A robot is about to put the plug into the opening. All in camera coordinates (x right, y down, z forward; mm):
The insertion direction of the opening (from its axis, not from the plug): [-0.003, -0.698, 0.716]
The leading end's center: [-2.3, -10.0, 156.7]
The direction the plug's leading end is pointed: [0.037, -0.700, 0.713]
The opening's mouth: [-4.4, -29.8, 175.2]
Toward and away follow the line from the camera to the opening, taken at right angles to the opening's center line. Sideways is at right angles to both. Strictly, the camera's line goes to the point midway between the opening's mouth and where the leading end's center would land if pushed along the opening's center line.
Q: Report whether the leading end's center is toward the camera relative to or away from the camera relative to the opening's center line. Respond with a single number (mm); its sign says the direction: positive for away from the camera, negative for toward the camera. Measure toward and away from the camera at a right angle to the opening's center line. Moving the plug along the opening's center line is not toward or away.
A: 1.2
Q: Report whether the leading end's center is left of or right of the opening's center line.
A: Right
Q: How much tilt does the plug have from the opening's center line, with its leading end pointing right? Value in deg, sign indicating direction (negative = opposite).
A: 2
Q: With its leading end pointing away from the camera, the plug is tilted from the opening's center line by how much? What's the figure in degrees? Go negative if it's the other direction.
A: 0
